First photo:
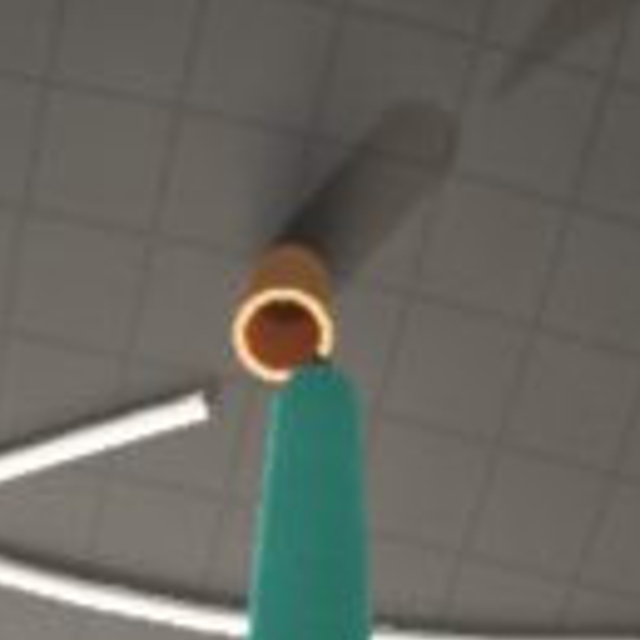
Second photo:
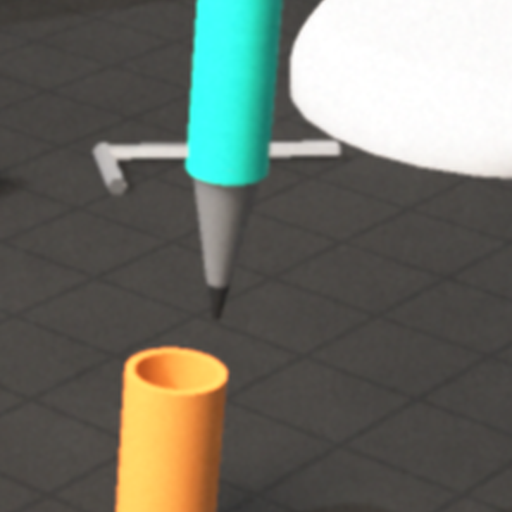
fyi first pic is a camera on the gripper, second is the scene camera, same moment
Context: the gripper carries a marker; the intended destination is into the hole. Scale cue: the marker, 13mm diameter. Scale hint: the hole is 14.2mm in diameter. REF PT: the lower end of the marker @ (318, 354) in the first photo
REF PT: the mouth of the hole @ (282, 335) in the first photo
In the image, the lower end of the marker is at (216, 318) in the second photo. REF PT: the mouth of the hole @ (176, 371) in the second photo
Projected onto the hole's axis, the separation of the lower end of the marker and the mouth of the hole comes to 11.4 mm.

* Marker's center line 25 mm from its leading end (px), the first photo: (317, 402)
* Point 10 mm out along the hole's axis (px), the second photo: (180, 317)
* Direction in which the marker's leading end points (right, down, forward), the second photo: [-0.01, 0.91, 0.42]
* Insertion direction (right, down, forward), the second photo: [-0.01, 0.91, 0.42]
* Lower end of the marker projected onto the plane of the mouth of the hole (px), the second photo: (211, 380)
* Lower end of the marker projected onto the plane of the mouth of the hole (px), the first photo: (319, 336)
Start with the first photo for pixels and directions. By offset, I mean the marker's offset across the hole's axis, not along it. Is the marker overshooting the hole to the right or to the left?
right
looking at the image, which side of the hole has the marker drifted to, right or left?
right
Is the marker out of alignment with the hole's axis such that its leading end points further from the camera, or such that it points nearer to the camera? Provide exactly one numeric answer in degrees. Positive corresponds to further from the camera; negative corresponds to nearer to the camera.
0
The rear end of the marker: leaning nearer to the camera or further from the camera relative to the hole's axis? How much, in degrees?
0°
